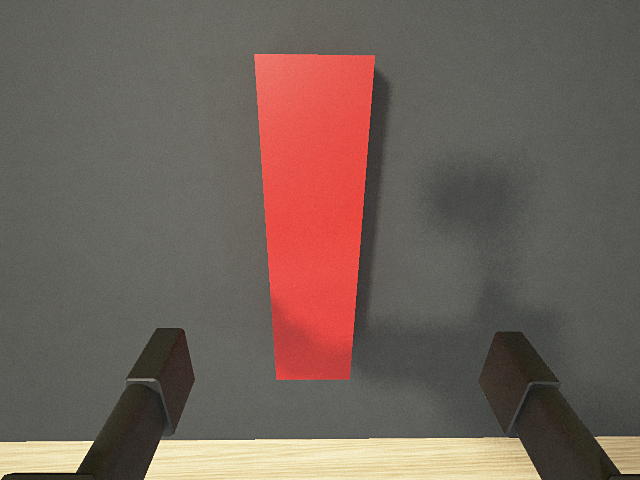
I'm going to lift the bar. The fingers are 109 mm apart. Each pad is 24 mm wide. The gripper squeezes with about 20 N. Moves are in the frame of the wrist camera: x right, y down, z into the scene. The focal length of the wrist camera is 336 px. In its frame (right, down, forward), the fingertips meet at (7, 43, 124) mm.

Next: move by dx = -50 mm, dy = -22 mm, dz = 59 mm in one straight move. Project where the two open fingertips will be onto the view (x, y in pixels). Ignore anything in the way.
(139, 277) and (340, 280)

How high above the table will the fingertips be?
21 mm

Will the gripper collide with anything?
Yes

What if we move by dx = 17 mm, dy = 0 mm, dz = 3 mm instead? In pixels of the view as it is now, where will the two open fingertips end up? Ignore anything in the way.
(239, 352) and (526, 354)

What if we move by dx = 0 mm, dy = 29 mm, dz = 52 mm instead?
(228, 376) and (436, 377)

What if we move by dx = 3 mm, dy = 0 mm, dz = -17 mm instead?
(180, 374) and (522, 377)

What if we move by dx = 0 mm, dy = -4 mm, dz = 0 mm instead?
(190, 344) and (485, 347)

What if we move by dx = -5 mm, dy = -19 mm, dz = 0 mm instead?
(177, 303) and (472, 307)

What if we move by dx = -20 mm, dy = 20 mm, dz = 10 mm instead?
(150, 397) and (424, 399)

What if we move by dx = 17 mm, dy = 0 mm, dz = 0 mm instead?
(238, 355) and (532, 358)
